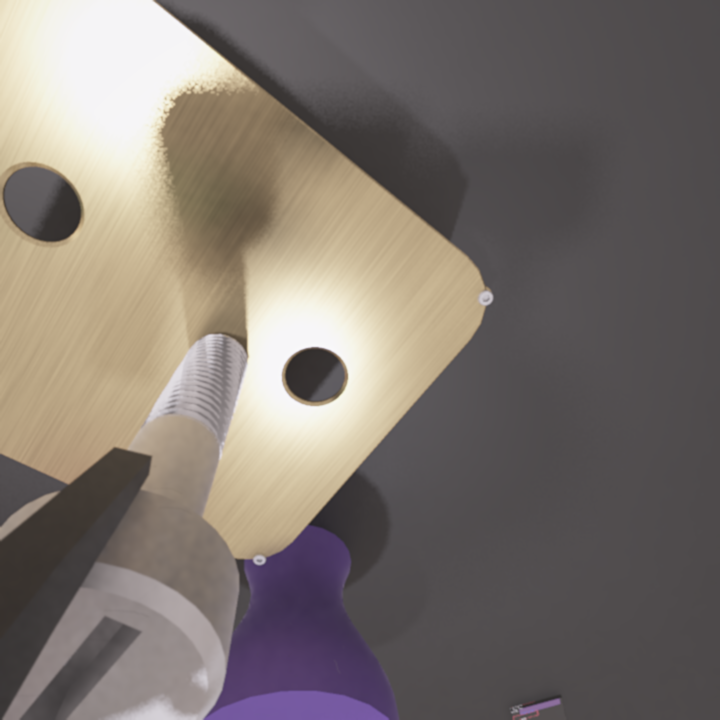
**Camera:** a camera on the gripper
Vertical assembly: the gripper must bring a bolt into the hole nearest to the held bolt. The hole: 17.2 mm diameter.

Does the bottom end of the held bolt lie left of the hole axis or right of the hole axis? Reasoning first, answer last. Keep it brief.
Leading end at [218, 360], hole at [315, 377]
Gap along the axis ≈ 1.9 mm
Pushed straight in, it lands at [220, 357]
Its miss has a component of 96.9 px left
Scale that way ≈ 3.65 px/mm
Offset = 96.9 / 3.65 = 26.5 mm
Answer: left
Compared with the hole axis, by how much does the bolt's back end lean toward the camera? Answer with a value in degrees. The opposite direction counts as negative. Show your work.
If it were straight, the bolt would be seen about 26° from end-on
It's seen about 24° from end-on
Its back end leans 26 - 24 = 2° toward the camera, so its leading end points away from the camera
Answer: +2
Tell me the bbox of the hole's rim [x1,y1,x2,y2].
[284, 349, 345, 403]
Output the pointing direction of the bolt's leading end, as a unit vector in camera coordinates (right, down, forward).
[-0.10, -0.38, 0.92]
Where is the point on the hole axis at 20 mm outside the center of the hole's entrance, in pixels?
[315, 413]
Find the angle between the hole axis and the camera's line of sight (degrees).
26°
